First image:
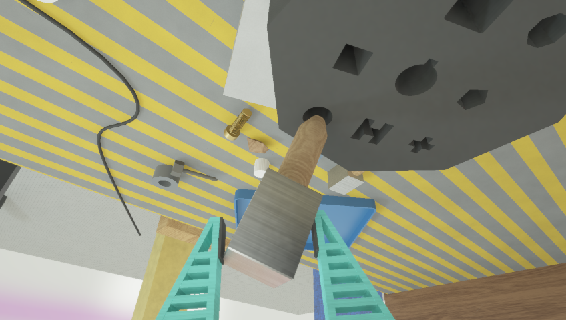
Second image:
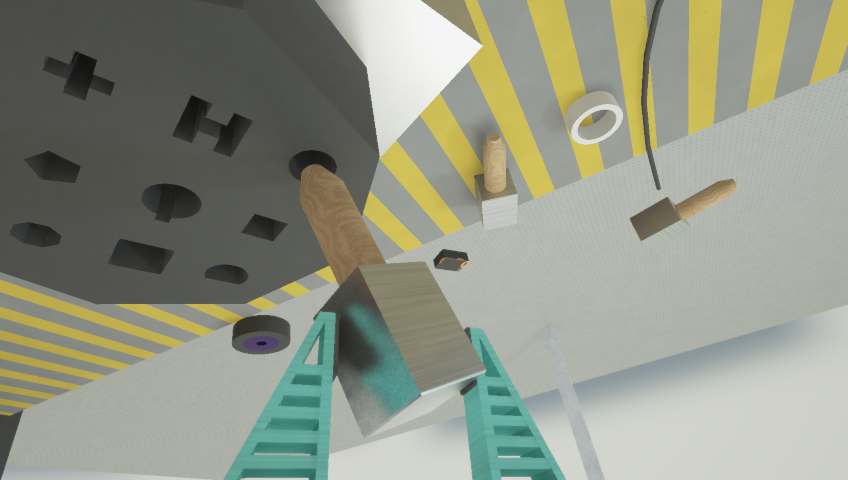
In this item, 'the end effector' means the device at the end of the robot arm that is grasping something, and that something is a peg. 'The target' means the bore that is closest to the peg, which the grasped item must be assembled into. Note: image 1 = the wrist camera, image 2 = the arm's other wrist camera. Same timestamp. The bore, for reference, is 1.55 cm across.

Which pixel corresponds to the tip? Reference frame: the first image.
[318, 120]

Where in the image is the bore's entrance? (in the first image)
[317, 117]

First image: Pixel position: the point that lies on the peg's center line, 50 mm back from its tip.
[283, 201]

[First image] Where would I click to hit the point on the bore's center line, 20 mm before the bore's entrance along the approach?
[319, 147]

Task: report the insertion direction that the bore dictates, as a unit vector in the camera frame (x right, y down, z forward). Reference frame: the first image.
[0.03, -0.80, 0.59]

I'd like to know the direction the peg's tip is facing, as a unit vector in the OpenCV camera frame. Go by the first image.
[0.36, -0.76, 0.54]

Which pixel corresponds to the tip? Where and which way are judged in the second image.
[312, 172]

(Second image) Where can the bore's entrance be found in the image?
[312, 167]

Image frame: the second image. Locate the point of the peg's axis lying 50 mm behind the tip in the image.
[376, 301]

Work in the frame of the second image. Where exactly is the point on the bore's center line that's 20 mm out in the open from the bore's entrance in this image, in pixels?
[314, 215]

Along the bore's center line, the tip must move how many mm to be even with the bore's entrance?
2.2 mm

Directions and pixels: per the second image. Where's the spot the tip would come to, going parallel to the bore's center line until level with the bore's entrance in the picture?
[312, 167]

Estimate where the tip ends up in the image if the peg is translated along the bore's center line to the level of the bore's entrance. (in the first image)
[318, 117]

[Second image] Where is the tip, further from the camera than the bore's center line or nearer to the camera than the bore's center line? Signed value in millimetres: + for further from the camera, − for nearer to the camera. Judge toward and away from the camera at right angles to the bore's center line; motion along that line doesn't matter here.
0.0

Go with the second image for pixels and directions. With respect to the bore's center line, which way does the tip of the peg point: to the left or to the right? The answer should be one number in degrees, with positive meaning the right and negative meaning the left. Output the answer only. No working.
-19

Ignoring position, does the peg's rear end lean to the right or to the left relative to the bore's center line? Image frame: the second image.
right

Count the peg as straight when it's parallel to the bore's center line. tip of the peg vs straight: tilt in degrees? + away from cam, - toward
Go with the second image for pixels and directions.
-3°

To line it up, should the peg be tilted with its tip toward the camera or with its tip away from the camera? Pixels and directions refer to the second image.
Tilt it 3° with its tip away from the camera.
